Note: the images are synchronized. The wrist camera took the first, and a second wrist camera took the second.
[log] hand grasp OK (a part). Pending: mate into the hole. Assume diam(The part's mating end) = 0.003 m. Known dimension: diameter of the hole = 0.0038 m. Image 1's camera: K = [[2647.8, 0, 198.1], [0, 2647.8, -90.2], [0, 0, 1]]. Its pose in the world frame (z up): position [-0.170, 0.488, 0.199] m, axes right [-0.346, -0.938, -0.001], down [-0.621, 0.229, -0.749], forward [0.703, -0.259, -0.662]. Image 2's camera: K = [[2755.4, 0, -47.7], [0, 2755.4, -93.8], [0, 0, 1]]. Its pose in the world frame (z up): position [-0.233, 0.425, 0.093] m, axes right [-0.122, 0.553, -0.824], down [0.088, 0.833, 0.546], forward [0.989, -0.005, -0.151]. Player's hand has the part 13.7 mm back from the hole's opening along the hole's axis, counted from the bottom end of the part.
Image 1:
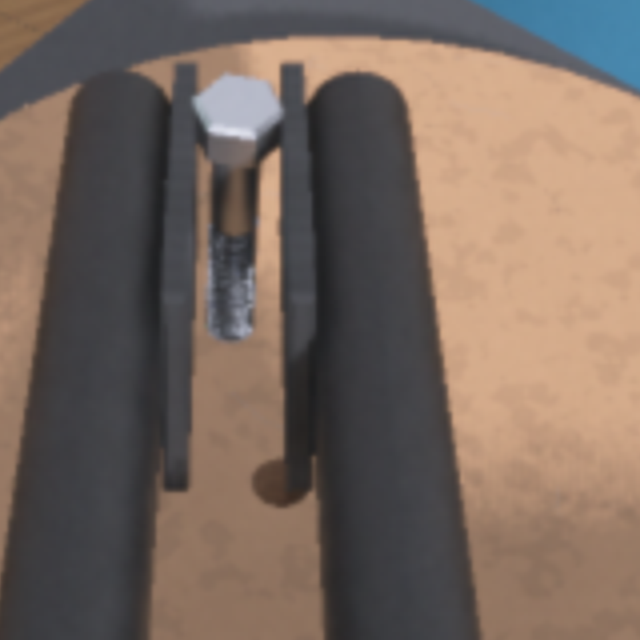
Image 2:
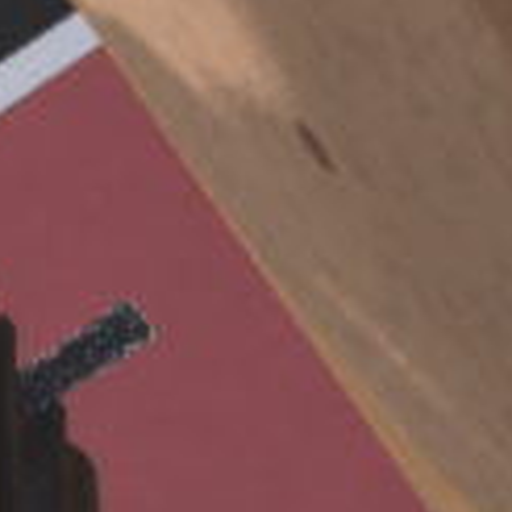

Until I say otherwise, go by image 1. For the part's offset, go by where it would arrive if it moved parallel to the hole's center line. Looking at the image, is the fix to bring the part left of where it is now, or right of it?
The fix is to bring it right.

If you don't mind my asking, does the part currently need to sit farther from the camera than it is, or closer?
closer

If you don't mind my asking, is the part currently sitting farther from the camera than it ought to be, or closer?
farther
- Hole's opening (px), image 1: (281, 482)
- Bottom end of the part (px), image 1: (229, 325)
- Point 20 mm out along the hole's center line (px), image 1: (287, 277)
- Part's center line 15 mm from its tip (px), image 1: (236, 156)
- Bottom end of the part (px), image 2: (140, 316)
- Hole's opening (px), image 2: (315, 148)
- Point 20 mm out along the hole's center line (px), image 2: (34, 343)
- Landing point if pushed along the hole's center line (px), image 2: (328, 185)
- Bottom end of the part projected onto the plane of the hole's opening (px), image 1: (228, 462)
